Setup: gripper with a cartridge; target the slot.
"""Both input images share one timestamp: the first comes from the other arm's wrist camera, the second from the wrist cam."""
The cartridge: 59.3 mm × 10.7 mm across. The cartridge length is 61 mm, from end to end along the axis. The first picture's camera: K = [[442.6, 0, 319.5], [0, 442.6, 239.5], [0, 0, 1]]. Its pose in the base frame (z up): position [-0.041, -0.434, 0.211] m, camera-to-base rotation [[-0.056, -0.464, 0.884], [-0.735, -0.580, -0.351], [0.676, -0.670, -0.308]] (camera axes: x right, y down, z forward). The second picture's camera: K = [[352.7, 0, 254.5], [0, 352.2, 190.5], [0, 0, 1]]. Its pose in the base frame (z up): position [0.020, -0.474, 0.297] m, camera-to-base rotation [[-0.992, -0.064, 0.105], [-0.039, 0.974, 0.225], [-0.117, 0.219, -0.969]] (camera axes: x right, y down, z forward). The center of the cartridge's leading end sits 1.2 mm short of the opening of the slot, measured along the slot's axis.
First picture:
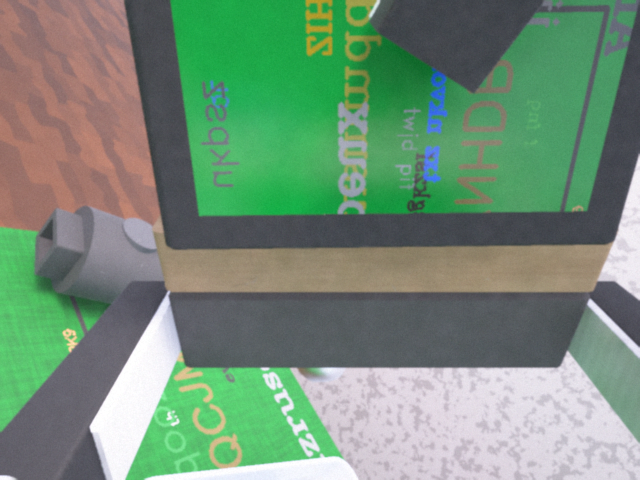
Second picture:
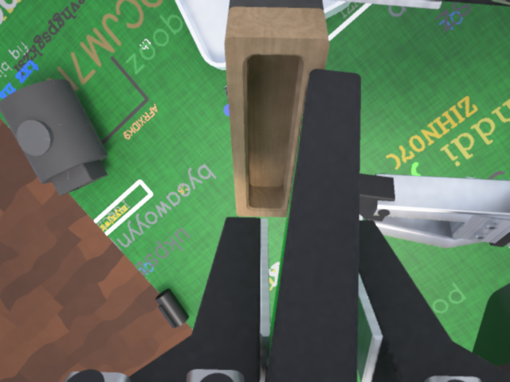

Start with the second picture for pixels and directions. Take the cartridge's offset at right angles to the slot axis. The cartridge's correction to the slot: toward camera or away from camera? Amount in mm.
Toward camera, 2.1 mm.
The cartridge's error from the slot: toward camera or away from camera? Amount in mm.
Away from camera, 2.1 mm.
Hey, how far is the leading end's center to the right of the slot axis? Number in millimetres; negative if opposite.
12.4
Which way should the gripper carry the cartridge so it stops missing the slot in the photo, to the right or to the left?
It should carry it to the left.
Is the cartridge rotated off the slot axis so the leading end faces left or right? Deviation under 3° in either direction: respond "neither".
right
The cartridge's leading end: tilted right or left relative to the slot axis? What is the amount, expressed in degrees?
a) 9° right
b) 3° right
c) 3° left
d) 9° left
a
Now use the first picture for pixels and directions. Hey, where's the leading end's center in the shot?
(384, 233)
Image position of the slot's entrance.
(378, 199)
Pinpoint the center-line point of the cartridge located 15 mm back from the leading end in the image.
(390, 124)
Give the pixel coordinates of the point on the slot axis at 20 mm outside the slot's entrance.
(388, 74)
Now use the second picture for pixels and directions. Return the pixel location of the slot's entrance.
(269, 153)
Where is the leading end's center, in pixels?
(315, 159)
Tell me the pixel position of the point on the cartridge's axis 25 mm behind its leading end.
(307, 240)
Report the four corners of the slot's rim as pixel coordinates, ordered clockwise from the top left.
(246, 56), (305, 58), (283, 210), (248, 210)
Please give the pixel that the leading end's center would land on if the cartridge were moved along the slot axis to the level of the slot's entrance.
(315, 155)
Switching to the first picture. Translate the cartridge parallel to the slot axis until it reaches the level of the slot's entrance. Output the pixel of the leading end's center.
(384, 240)
